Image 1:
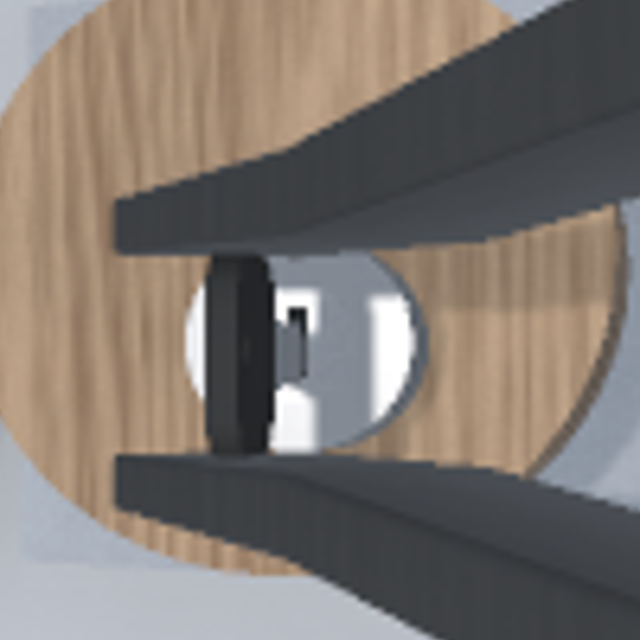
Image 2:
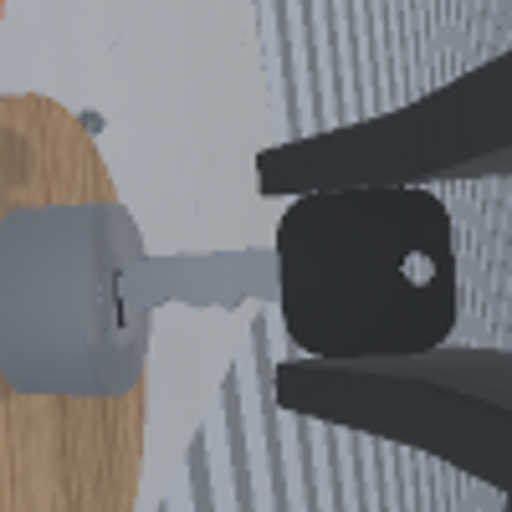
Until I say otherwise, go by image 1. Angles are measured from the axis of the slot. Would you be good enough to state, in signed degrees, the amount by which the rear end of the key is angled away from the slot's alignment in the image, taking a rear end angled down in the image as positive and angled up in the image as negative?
+2°
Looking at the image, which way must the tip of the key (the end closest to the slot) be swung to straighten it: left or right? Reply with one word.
right
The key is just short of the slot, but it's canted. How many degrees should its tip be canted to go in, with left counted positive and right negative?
-2°
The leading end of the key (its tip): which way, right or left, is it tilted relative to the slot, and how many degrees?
Left, 2°
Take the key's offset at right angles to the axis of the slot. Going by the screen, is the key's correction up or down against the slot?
The correction is up on the screen.
